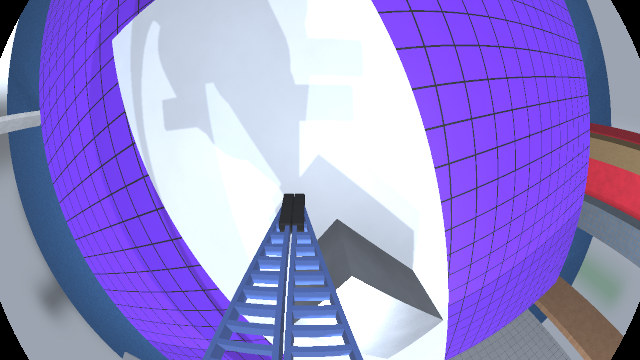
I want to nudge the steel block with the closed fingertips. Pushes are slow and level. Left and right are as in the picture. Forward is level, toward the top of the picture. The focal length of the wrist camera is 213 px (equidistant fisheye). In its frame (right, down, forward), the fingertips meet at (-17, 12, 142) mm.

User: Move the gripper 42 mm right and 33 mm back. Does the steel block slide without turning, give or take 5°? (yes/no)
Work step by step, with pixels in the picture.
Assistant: The push goes from (294, 198) to (352, 238).
In the picture, it goes mostly right.
The center of mass is at (365, 296). Projected to the push's height, it's at (358, 275).
The push's line passes above the center of mass.
Pushing right, above the center of mass, turns it clockwise.
Answer: no

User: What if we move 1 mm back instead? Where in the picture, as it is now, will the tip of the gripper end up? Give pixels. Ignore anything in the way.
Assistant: (294, 199)

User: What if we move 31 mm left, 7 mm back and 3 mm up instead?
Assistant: (250, 209)
